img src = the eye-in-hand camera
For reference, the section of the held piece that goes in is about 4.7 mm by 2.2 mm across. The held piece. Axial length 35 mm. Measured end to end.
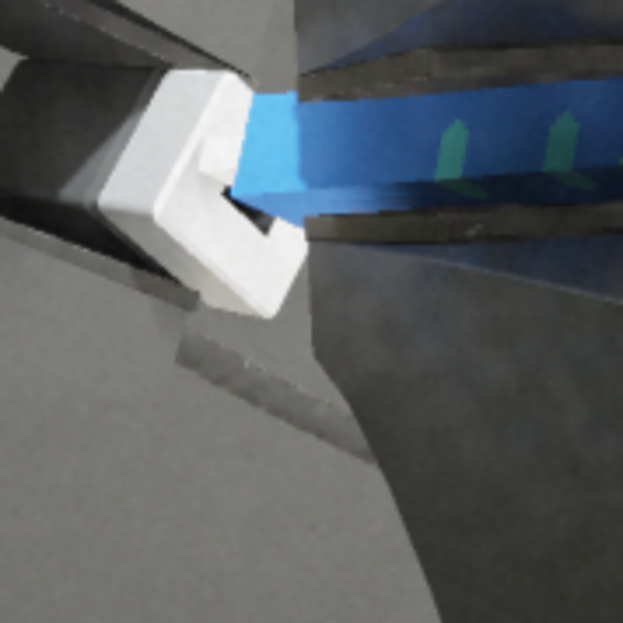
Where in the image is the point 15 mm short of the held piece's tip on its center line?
(401, 154)
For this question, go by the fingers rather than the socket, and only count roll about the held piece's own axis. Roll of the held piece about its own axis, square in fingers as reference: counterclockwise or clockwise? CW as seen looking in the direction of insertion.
Clockwise
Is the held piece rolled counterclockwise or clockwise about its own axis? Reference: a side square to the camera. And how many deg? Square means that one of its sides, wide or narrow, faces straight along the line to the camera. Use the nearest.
22.1 degrees clockwise
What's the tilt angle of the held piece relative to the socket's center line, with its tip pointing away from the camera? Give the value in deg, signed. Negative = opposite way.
-0.4
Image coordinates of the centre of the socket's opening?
(253, 198)
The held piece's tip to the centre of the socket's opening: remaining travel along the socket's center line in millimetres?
0.3 mm
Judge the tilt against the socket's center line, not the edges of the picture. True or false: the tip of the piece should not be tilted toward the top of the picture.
False
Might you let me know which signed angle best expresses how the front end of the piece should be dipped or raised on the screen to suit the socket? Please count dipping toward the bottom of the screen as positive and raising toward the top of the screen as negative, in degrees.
-7.8°
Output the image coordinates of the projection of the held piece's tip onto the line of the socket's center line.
(257, 198)
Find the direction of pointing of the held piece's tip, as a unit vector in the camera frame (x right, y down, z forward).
[-0.66, 0.04, 0.75]
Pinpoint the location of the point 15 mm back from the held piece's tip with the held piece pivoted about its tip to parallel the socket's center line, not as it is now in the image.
(397, 188)
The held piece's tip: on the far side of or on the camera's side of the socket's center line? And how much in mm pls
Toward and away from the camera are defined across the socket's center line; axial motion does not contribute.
3.6 mm to the camera's side
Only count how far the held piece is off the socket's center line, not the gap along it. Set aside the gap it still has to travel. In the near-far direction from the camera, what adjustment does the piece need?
Move it farther from the camera.
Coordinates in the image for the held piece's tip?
(222, 166)
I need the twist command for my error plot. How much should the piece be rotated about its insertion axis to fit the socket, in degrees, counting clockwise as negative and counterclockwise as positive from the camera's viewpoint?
-13.5°
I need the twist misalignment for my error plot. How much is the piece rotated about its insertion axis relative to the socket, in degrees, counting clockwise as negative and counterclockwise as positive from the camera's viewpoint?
13.5°
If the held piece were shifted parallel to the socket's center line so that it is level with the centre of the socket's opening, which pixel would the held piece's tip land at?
(219, 166)
